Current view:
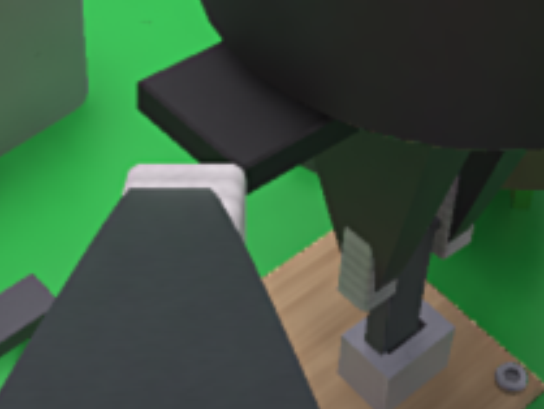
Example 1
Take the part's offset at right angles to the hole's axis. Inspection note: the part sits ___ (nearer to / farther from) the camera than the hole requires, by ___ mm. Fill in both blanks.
Nearer to, 1.8 mm
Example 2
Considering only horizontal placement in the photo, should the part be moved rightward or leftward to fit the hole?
It should be moved rightward.
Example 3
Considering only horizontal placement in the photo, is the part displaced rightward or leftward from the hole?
It's displaced leftward.
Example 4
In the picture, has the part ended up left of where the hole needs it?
Yes
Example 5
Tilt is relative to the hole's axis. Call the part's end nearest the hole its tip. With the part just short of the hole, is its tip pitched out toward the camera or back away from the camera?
Out toward the camera
